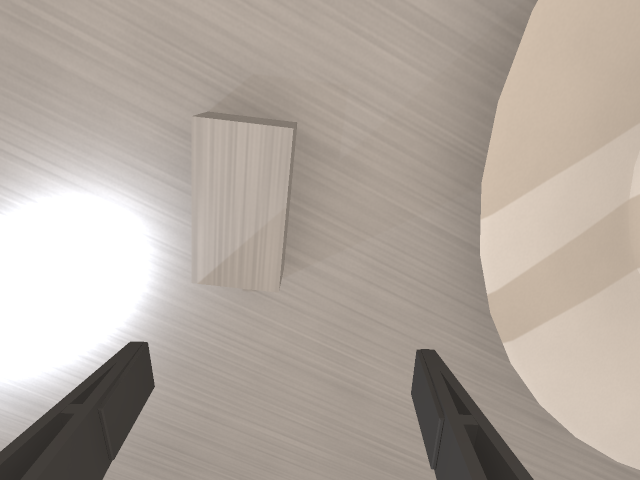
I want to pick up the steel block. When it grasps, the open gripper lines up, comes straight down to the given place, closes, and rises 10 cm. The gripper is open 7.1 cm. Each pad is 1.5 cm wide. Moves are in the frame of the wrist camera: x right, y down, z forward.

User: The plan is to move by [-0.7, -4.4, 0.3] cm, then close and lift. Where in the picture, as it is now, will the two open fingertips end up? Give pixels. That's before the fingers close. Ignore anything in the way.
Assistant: [131, 203] and [385, 209]

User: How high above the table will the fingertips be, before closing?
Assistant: 0.9 cm

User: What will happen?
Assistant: It's held firmly, and lifts cleanly.
